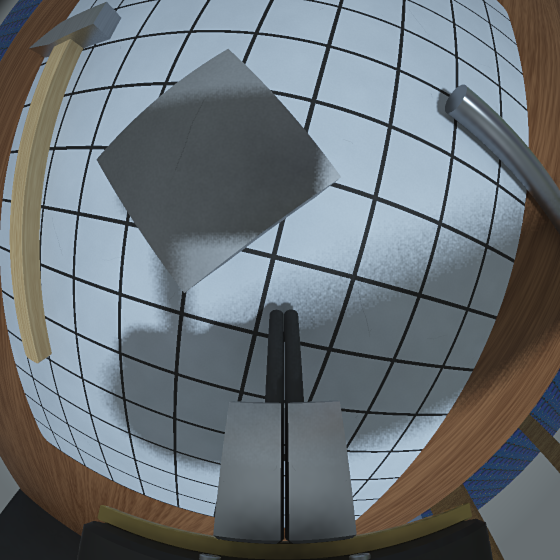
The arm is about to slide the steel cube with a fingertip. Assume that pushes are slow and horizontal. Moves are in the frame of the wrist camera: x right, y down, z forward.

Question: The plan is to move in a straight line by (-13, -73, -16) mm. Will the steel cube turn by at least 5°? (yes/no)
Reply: yes

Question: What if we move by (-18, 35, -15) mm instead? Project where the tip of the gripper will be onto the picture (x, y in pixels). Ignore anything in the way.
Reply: (245, 398)

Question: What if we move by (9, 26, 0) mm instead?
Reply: (300, 370)
